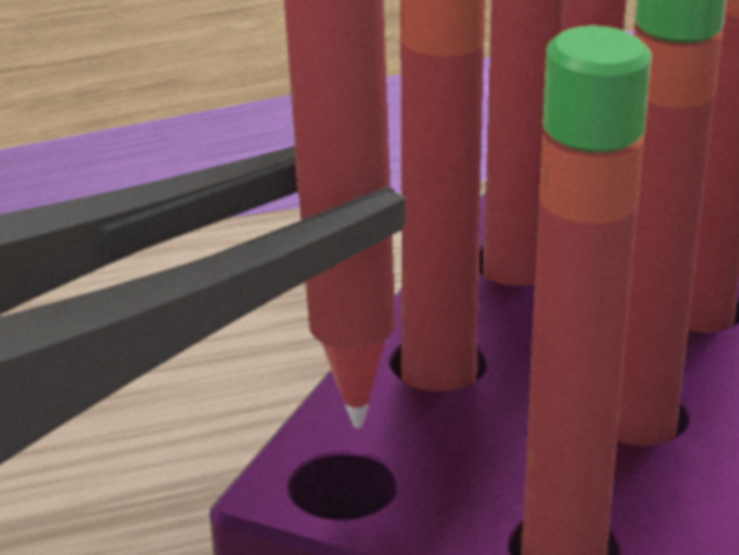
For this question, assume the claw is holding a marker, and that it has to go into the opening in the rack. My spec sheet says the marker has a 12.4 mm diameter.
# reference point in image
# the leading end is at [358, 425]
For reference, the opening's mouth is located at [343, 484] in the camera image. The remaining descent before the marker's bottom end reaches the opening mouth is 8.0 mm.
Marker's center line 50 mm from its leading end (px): [341, 126]
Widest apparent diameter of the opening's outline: 107 px
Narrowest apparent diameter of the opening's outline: 67 px
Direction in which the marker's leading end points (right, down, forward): [-0.06, 0.79, 0.60]
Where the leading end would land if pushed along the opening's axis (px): [359, 467]
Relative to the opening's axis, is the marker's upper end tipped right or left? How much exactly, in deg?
Left, 1°
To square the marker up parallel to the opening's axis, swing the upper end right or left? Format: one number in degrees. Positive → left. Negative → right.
-1
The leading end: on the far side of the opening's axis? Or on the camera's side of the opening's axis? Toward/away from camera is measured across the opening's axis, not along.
Far side
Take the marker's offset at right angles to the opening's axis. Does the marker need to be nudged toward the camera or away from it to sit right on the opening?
Toward it
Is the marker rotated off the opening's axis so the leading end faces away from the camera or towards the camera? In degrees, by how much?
Away, 1°
